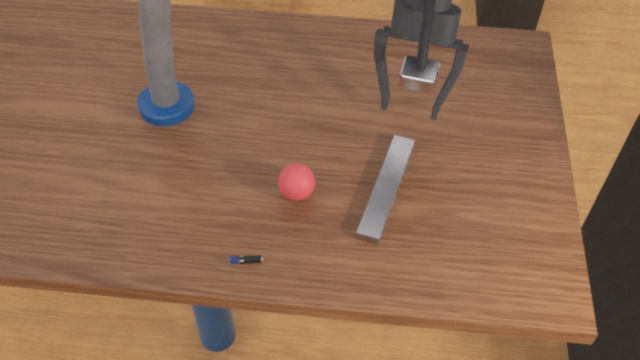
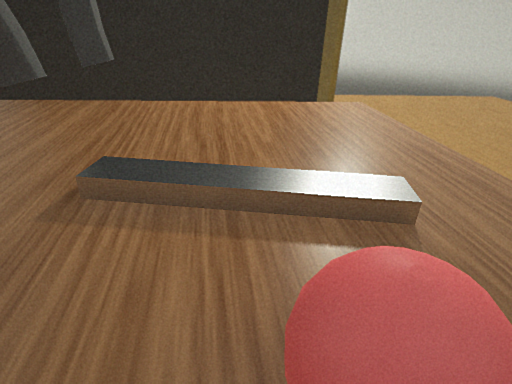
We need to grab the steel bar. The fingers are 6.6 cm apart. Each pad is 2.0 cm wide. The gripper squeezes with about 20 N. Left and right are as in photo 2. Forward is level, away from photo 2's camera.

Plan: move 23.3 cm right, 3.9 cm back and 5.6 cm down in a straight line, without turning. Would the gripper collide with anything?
No.
